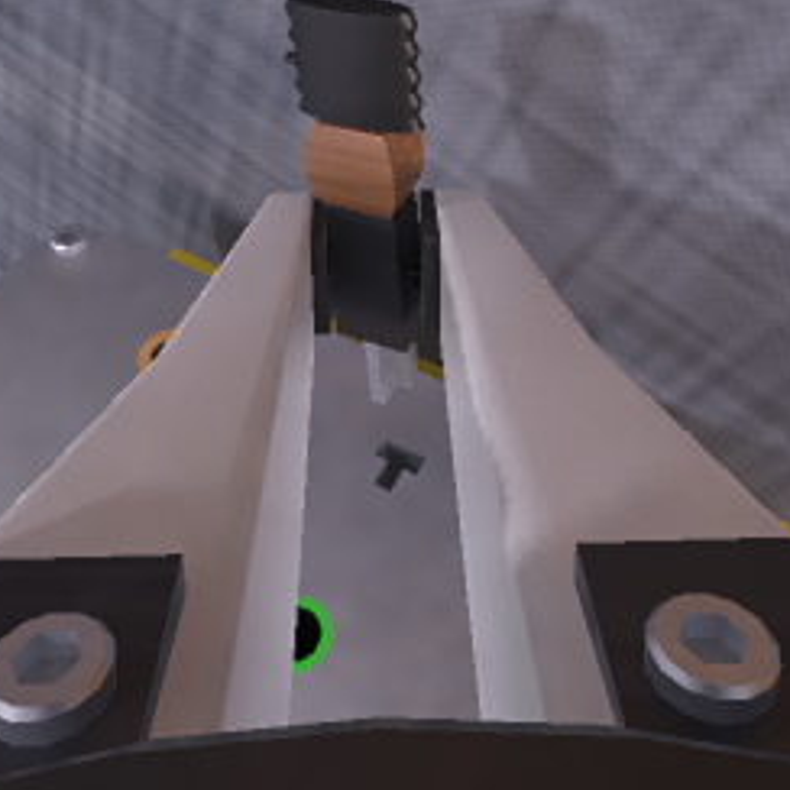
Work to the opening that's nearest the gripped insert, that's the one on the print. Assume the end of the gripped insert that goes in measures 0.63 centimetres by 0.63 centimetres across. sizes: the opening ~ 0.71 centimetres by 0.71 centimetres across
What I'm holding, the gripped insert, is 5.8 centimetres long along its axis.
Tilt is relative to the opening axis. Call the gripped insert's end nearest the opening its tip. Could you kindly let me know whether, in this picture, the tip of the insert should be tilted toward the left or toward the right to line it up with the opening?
The tip should be tilted toward the left.
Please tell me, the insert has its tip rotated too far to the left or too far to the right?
Too far to the right.
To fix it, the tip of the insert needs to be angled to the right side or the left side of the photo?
It needs to be angled to the left side.
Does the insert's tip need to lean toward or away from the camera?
It needs to lean away from the camera.
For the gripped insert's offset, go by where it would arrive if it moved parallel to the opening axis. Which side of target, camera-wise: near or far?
Far.
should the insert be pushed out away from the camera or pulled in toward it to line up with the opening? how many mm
pulled in toward the camera, 2 mm
